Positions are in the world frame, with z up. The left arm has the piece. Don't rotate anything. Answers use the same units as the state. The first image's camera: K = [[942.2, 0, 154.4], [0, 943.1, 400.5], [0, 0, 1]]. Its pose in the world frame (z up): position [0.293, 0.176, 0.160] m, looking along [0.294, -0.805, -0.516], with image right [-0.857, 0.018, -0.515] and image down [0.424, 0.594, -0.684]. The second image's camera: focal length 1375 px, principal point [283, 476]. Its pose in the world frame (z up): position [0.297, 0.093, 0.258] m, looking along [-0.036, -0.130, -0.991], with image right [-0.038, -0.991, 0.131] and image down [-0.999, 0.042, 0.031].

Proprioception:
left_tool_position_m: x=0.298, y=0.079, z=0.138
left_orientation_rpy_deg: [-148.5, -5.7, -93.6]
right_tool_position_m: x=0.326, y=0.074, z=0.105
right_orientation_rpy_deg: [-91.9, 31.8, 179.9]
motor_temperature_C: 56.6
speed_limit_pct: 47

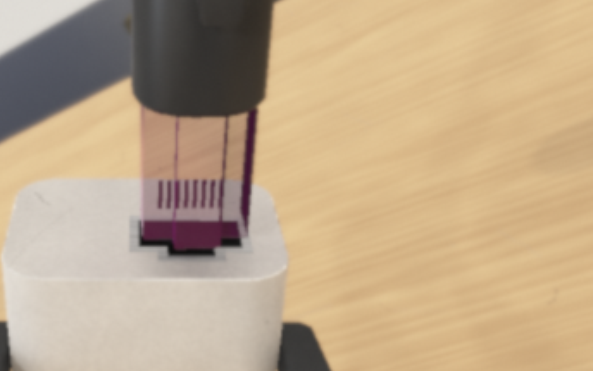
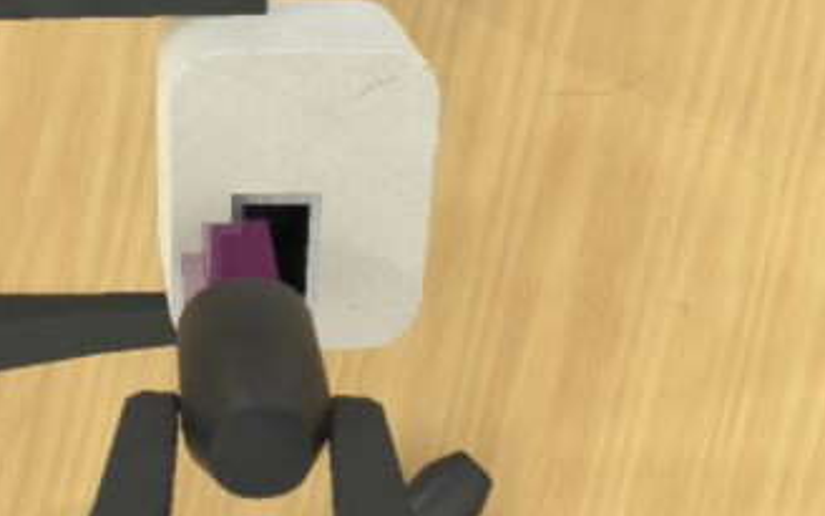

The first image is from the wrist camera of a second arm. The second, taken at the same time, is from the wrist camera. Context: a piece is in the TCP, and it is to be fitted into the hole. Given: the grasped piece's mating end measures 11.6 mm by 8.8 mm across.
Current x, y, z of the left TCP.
x=0.298, y=0.079, z=0.138
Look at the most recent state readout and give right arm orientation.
[-91.9, 31.8, 179.9]
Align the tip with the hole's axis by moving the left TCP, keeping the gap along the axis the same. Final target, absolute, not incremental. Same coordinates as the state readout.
x=0.298, y=0.074, z=0.138
